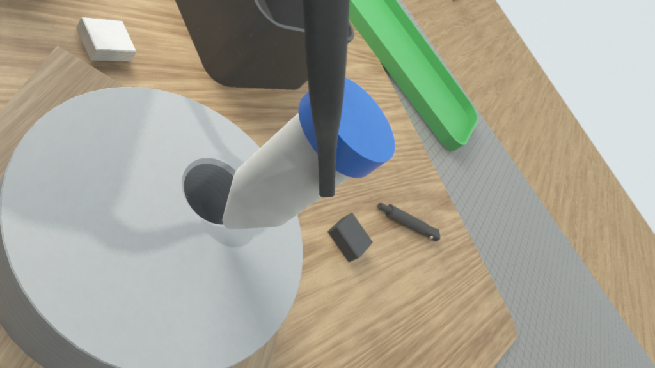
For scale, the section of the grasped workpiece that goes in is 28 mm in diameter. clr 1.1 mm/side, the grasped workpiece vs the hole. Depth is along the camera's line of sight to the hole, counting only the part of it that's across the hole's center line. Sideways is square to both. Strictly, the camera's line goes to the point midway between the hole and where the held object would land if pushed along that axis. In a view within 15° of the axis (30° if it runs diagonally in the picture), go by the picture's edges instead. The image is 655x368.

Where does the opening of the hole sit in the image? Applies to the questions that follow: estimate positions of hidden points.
(217, 191)
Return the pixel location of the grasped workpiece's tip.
(229, 221)
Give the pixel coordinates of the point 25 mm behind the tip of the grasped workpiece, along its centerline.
(263, 194)
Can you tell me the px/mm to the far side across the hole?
1.7
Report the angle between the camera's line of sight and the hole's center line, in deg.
40 deg
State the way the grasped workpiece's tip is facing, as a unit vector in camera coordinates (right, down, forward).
[-0.66, 0.48, 0.58]
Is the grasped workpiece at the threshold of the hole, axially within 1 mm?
no
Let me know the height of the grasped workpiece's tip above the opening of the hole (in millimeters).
7.1 mm
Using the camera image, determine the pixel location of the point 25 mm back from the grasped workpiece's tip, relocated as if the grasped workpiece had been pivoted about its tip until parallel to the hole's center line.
(263, 197)
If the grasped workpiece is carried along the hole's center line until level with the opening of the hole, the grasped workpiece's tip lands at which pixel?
(221, 228)
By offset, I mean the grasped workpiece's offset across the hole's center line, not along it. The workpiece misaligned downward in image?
Yes
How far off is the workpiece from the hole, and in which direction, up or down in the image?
13.6 mm down
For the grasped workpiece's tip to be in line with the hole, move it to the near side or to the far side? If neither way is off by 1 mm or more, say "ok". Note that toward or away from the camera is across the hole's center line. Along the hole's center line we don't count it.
far side
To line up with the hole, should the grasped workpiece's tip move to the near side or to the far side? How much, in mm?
far side, 11.3 mm
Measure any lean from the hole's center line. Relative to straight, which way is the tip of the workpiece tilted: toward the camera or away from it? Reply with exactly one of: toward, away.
toward
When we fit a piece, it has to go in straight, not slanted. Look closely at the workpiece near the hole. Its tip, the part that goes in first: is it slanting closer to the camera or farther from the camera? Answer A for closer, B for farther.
A
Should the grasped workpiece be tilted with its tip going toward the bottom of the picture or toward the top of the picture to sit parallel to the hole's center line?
up
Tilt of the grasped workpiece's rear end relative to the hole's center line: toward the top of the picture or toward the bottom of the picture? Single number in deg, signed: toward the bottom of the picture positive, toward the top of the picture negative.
-2
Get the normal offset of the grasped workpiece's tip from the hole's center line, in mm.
17.7 mm
